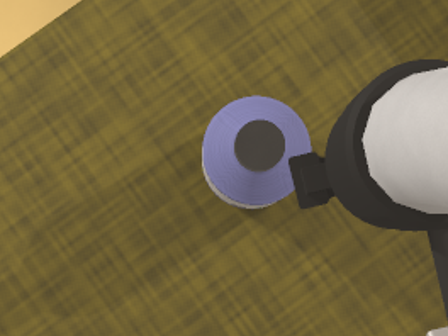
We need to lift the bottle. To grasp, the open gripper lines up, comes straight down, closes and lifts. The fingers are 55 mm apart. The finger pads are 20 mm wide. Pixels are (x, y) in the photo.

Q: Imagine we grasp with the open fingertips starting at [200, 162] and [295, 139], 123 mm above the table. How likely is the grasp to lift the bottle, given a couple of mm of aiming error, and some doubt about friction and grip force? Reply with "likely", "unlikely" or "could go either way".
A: likely
